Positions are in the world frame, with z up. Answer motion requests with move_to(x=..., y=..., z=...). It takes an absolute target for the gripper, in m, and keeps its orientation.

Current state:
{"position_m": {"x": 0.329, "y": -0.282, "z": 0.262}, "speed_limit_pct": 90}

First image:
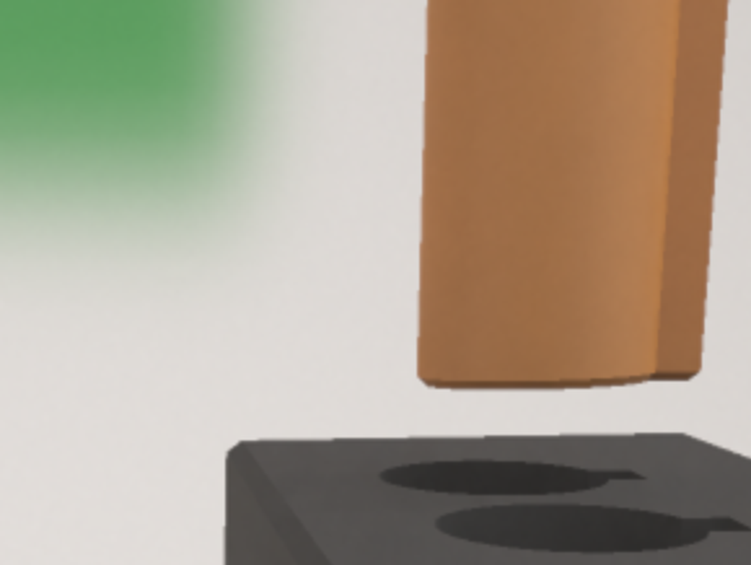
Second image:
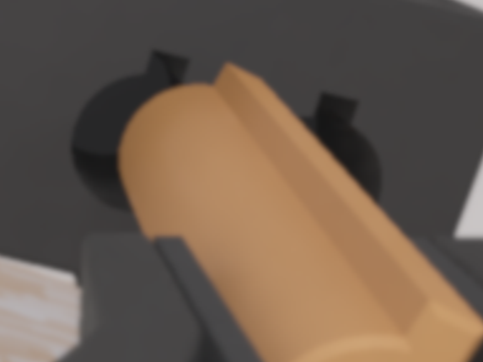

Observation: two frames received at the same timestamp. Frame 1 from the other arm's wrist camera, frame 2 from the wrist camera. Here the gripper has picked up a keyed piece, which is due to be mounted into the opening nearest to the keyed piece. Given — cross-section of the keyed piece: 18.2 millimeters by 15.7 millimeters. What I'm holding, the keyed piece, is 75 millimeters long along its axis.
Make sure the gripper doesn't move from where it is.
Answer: move_to(x=0.329, y=-0.282, z=0.262)
